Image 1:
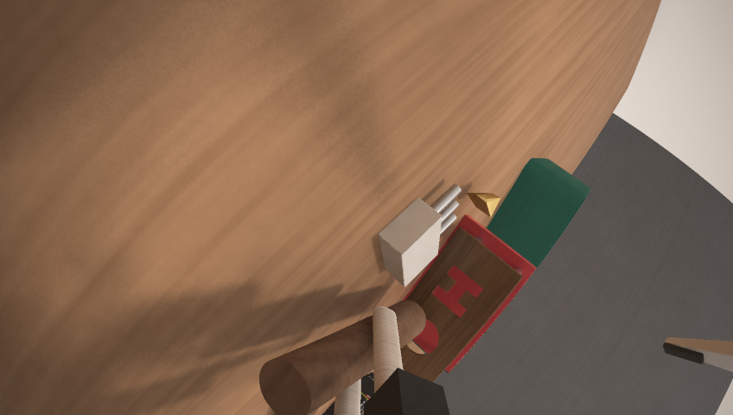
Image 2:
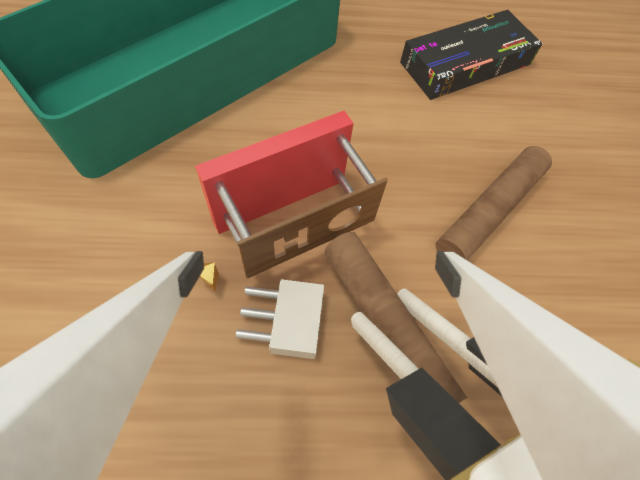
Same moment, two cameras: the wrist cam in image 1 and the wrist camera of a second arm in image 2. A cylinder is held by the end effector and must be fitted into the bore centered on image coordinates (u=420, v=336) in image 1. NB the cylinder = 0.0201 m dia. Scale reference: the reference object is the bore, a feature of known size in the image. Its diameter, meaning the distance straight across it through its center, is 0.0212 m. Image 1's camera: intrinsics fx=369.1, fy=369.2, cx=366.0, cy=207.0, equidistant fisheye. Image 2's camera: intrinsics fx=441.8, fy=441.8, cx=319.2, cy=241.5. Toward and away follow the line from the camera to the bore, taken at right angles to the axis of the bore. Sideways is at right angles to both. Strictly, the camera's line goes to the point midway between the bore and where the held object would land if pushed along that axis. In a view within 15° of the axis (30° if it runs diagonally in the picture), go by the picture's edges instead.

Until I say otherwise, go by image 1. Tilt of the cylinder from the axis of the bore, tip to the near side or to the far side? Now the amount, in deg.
1 degree to the far side
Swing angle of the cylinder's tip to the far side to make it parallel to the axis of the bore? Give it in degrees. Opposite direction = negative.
-1
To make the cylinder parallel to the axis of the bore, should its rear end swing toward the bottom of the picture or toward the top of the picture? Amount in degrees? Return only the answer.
3 degrees up
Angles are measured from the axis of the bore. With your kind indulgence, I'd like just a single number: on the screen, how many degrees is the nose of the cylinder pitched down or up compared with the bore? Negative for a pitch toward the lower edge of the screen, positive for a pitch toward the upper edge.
+3°
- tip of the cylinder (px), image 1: [407, 318]
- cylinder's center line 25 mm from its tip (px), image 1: [387, 331]
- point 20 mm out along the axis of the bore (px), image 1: [404, 346]
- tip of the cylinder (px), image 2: [340, 243]
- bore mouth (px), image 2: [345, 218]
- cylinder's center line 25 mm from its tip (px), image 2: [364, 280]
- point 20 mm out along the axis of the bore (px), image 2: [364, 248]
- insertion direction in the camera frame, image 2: [-0.48, -0.79, 0.38]
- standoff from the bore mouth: 8 mm
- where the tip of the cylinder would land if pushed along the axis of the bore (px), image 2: [333, 232]
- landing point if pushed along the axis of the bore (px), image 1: [413, 316]
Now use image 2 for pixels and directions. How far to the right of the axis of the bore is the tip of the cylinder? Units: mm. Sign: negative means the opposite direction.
-9
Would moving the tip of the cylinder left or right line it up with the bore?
right
